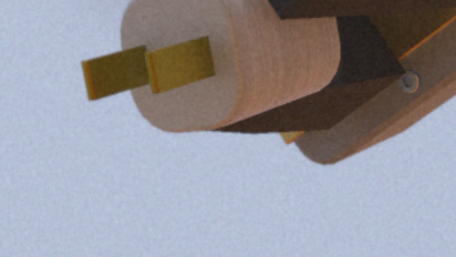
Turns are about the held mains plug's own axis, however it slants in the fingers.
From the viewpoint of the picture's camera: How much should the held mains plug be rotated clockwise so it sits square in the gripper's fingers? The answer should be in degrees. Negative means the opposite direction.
-27

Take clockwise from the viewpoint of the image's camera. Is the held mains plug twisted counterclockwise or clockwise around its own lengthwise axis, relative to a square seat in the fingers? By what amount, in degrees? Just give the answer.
clockwise, 27°

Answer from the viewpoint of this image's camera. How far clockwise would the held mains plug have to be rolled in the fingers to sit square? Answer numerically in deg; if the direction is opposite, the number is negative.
-27

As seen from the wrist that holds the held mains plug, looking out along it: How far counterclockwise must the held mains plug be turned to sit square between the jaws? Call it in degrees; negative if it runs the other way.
-27
